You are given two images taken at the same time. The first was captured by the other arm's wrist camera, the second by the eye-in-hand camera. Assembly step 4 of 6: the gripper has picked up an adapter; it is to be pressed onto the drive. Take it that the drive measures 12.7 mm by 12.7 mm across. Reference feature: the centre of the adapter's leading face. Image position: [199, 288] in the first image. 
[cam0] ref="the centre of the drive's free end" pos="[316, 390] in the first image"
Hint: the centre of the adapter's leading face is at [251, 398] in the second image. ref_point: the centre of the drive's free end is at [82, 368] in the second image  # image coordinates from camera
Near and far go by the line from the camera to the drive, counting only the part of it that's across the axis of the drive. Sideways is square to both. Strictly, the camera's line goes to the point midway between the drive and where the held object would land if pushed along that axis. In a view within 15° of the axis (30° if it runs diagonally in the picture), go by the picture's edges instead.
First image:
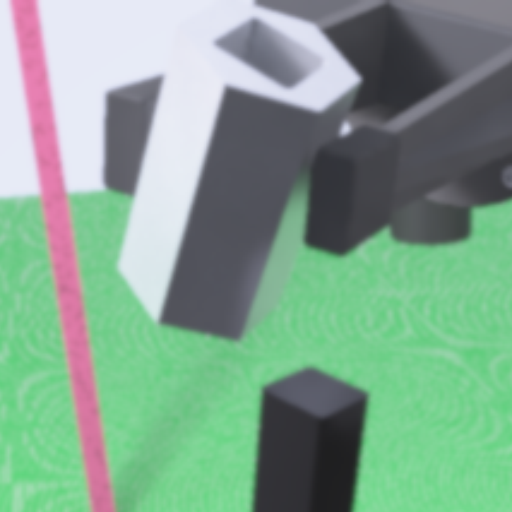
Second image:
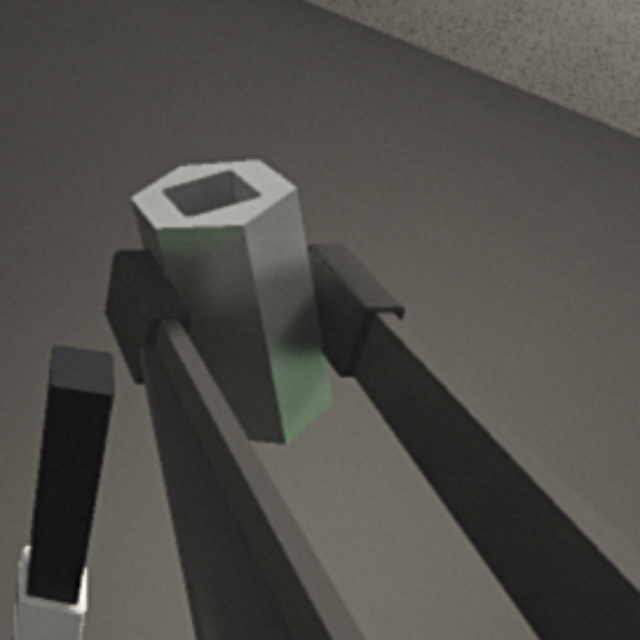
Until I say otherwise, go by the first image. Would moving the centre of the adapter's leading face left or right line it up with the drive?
Right
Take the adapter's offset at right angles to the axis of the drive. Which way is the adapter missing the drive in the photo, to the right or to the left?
It's missing it to the left.
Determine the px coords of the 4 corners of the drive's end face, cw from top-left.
[258, 387], [310, 365], [372, 393], [322, 417]
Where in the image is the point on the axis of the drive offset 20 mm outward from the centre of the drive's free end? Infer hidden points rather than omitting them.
[329, 270]
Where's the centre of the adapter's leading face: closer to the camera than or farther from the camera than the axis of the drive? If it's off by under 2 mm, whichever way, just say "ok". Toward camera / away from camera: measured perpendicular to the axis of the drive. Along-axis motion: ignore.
Farther
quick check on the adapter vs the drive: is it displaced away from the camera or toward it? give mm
away from the camera, 25 mm
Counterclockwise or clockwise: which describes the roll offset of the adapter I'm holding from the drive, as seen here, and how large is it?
Counterclockwise, 14°.
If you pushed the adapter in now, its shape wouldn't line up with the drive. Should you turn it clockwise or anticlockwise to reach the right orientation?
Turn it clockwise.
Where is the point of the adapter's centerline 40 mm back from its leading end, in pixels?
[262, 80]
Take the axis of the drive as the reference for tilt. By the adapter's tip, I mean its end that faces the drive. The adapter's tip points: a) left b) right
a
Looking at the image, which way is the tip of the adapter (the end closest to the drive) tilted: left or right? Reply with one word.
left
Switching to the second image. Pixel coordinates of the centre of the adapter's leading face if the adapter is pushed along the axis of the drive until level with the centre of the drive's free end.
[247, 415]
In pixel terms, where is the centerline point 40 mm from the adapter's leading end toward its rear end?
[214, 216]
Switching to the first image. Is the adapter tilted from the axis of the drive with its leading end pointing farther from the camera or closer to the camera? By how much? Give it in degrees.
Farther, 16°
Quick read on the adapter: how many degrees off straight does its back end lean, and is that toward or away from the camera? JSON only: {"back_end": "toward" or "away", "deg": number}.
{"back_end": "toward", "deg": 16}
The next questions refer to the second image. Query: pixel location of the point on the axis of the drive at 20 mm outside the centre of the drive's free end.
[93, 292]
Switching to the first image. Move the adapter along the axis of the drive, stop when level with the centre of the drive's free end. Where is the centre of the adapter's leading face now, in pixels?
[198, 313]
